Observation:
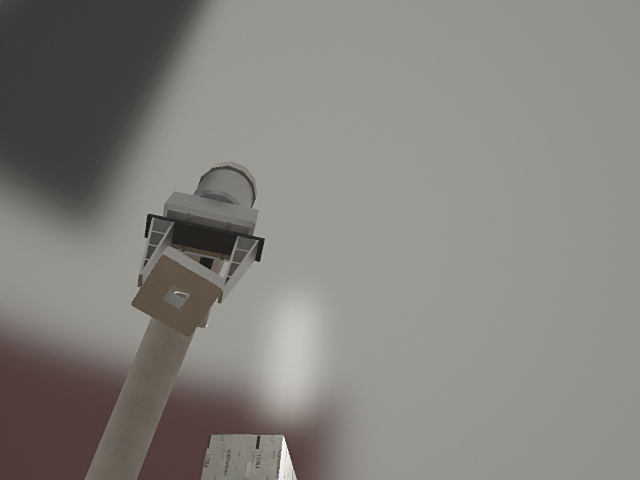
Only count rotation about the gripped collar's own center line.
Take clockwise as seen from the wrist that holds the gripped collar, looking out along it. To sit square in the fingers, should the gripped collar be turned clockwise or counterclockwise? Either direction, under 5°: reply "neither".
clockwise
